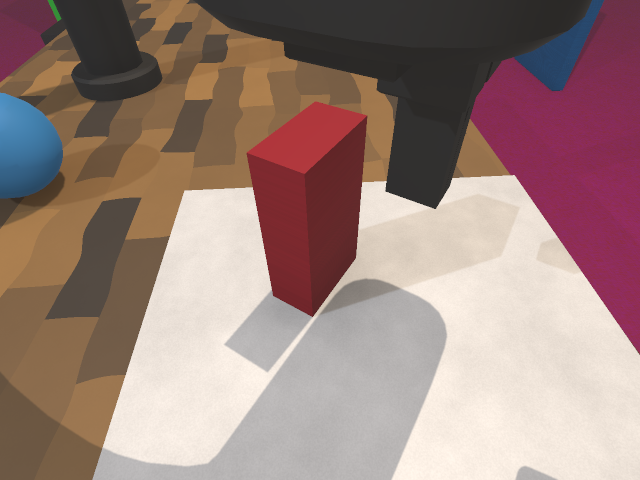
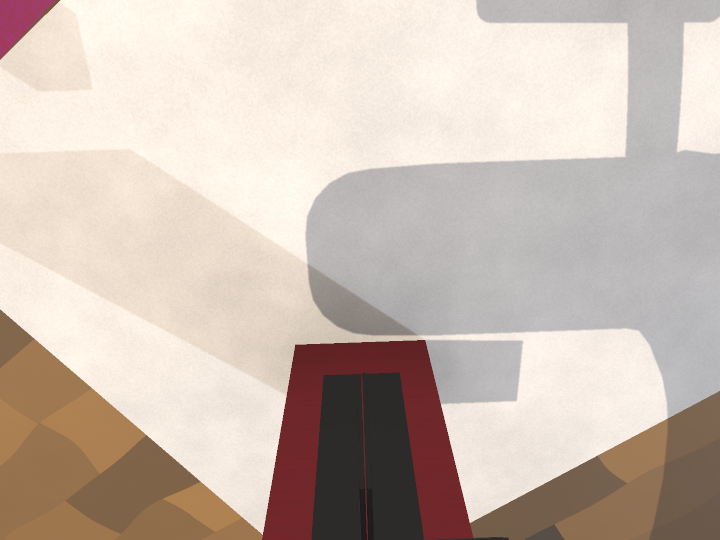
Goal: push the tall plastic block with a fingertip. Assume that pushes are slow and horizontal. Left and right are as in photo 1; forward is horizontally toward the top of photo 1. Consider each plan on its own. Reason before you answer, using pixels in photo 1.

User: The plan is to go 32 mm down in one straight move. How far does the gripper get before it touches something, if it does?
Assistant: Path of the gripper's tip: (417, 189) to (405, 246)
Height above the table: 86 mm to 54 mm
Nothing is in the way.
Answer: All the way

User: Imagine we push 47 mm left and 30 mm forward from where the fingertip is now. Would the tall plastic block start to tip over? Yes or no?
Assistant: Center of mass: (313, 217)
Path: (417, 189) to (298, 149)
The push is 86 mm up, and the edge of the base is 14 mm past the center of mass.
Tipping takes table friction over about 0.2, and most tables have more.
Answer: Yes
